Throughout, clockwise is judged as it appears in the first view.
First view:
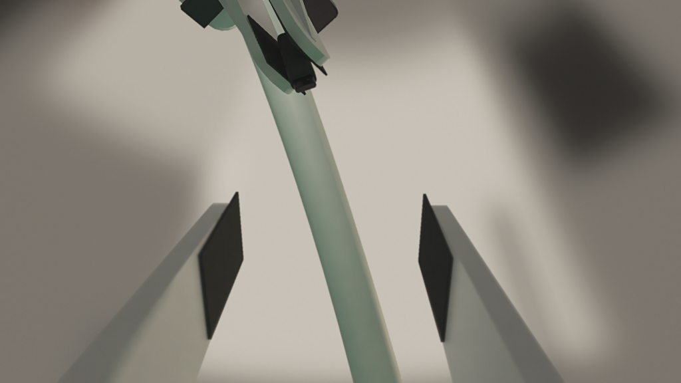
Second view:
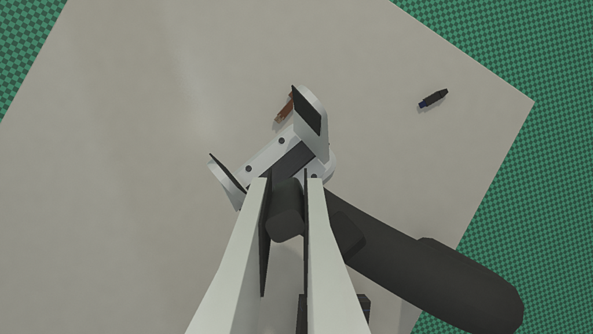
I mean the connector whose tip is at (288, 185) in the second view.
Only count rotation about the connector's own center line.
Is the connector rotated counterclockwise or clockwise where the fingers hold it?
Clockwise

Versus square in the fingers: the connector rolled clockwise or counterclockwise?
Clockwise
